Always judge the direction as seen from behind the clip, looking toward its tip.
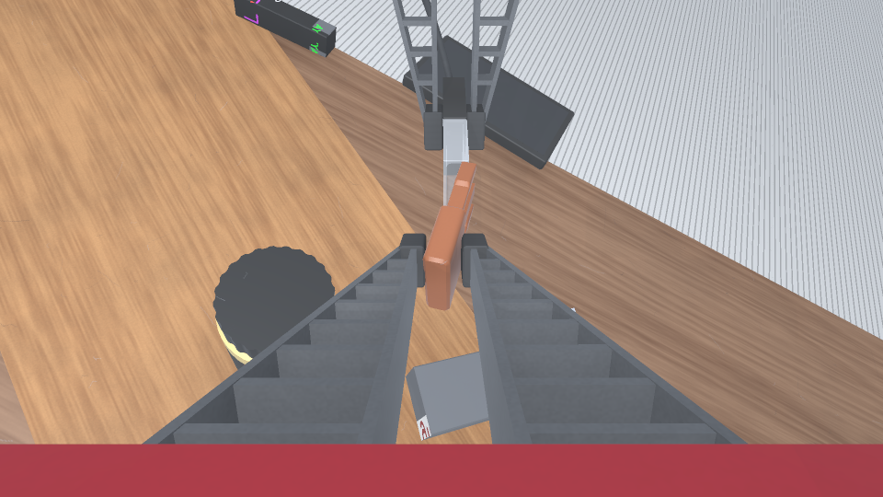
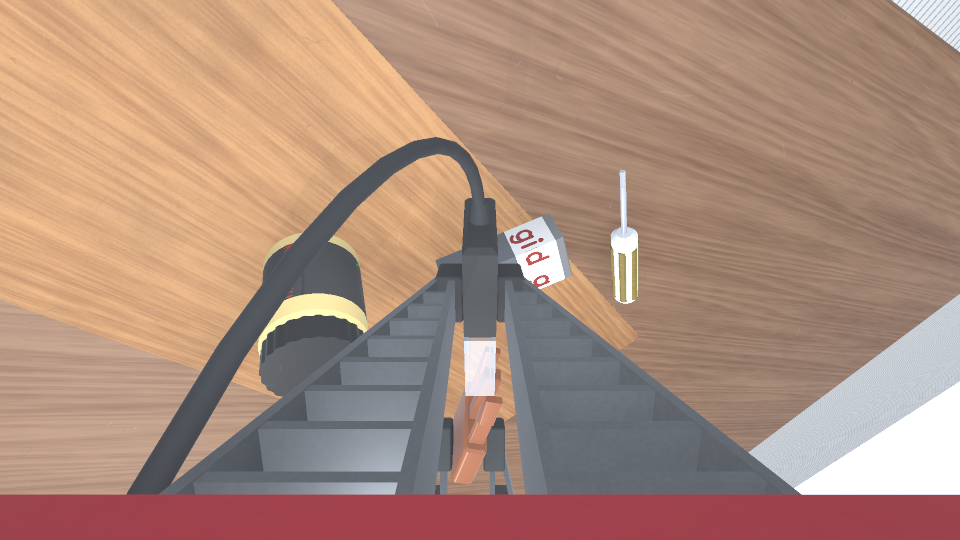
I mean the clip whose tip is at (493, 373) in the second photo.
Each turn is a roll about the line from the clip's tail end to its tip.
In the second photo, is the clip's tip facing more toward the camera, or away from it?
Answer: toward
